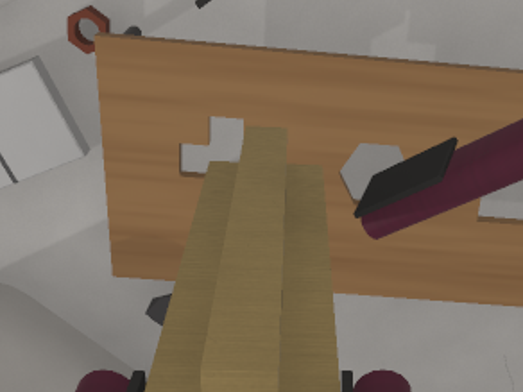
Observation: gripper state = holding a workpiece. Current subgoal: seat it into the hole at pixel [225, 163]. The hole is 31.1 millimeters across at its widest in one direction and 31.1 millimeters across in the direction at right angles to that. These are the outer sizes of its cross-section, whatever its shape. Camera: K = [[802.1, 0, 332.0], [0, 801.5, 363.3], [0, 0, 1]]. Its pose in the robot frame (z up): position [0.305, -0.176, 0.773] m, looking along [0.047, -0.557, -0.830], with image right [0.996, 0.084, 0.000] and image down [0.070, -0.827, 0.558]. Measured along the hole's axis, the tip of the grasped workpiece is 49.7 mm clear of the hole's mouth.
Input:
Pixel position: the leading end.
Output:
[266, 182]
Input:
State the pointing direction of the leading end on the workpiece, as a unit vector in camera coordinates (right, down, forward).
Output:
[-0.04, -0.54, 0.84]
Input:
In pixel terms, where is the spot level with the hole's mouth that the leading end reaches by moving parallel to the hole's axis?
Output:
[276, 126]
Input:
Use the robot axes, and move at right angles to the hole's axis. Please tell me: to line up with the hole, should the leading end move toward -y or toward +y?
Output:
-y
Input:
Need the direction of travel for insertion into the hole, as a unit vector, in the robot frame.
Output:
[0.00, 0.00, -1.00]
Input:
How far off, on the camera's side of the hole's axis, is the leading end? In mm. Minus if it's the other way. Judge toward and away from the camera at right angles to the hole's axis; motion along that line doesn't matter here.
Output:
17.3
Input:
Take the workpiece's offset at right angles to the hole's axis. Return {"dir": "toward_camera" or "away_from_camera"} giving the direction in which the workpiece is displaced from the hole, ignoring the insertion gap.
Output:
{"dir": "toward_camera"}
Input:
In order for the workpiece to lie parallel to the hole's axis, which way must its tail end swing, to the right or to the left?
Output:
Left
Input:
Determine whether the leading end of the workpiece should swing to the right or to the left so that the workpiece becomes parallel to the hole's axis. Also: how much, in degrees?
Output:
1.7° right
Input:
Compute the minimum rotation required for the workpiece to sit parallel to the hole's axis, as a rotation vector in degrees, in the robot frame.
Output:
[1, -2, 0]
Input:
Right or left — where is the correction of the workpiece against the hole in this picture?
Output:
Left
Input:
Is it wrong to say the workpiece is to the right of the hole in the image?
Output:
No
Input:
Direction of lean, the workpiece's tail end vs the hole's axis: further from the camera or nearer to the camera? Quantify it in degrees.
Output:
1.8° nearer
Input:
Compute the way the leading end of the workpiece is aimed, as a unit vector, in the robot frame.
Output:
[-0.04, -0.03, -1.00]
